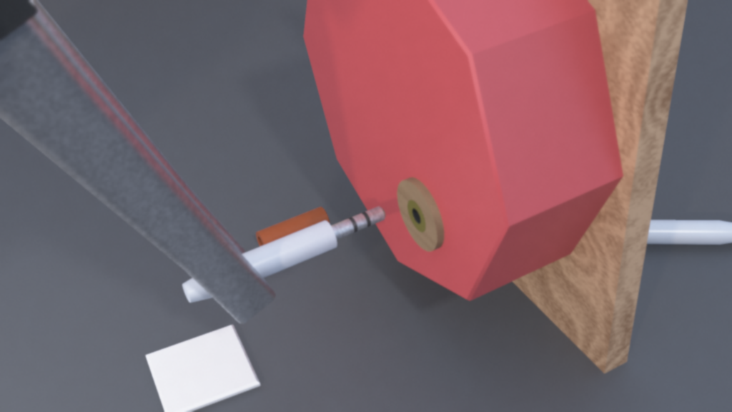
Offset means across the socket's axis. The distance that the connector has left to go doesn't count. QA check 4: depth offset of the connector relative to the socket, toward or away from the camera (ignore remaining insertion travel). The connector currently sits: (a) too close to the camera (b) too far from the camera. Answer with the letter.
b
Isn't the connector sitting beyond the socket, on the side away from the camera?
Yes
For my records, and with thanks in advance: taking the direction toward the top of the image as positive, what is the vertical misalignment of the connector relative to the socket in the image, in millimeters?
+4 mm
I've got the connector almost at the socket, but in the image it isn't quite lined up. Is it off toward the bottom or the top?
top
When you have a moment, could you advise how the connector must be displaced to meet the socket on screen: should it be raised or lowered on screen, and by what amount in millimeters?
Lowered, 4 mm
